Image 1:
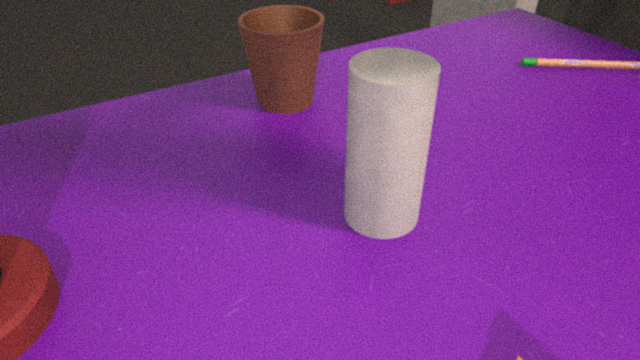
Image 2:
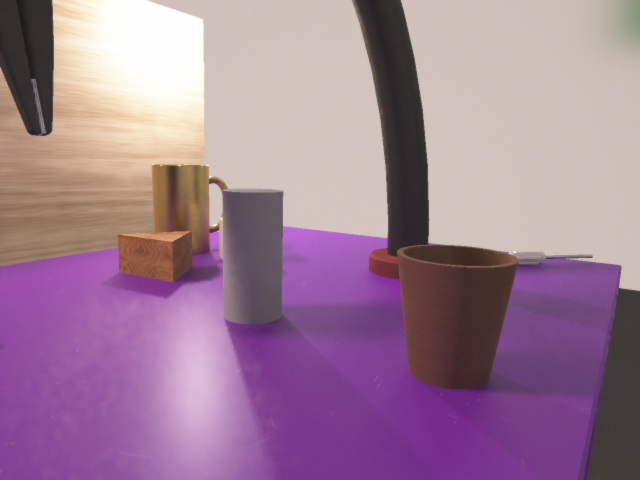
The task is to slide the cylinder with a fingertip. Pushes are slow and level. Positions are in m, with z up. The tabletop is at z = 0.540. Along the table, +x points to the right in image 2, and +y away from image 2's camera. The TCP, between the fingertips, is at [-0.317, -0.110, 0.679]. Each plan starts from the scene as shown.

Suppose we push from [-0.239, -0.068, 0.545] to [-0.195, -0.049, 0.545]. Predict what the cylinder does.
It slides along, and stays upright.

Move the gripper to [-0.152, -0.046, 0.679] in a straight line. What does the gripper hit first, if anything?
Nothing

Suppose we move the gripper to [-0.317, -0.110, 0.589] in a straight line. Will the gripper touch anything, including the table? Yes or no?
No
